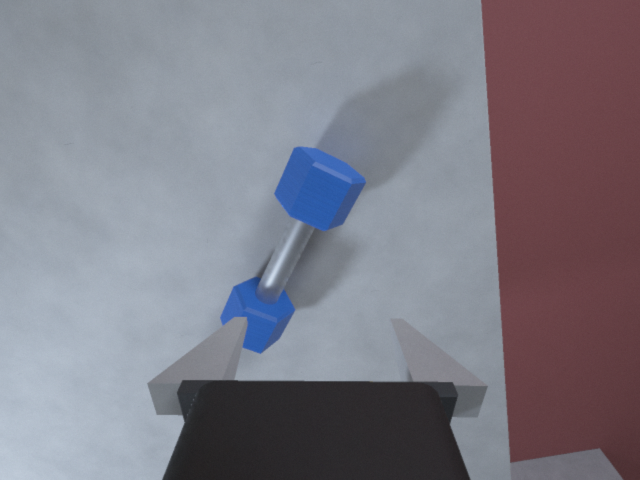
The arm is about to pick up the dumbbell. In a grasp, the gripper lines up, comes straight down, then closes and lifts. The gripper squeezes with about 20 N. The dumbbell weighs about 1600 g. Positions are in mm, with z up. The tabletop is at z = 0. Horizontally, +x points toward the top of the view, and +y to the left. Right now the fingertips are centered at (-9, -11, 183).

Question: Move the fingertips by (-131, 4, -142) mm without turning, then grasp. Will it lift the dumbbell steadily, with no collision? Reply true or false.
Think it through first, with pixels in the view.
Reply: Open fingertips: (282, 331) and (347, 331)
Their height above the table: 41 mm
Way in: a finger hits the dumbbell at (276, 332).
Answer: false

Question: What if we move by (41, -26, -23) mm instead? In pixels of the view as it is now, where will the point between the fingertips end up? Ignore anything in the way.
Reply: (374, 220)

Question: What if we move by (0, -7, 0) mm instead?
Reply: (333, 321)

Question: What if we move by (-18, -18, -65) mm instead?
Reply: (346, 278)

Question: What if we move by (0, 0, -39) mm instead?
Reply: (318, 275)
